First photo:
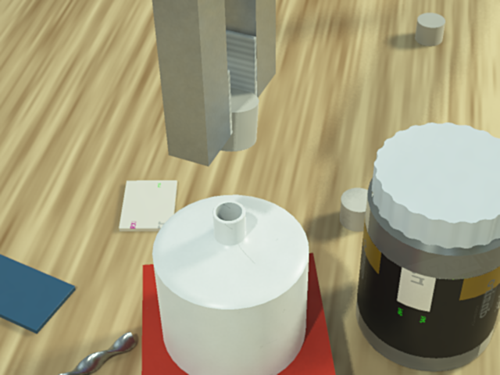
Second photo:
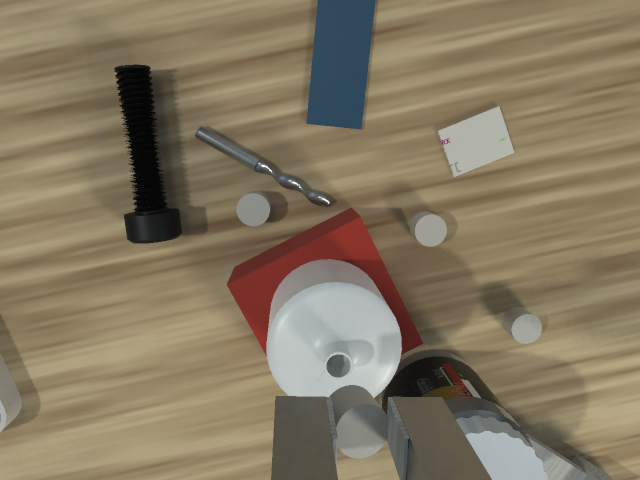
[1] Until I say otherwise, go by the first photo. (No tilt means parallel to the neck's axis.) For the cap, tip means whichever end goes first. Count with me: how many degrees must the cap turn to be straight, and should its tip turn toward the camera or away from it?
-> 10 degrees, away from the camera.
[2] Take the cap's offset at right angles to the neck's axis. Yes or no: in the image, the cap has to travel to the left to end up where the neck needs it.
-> Yes
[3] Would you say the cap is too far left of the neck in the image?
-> No
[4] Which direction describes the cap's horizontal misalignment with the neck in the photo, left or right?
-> Right
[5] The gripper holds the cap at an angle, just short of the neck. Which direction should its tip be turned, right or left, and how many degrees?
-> Right, 4 degrees
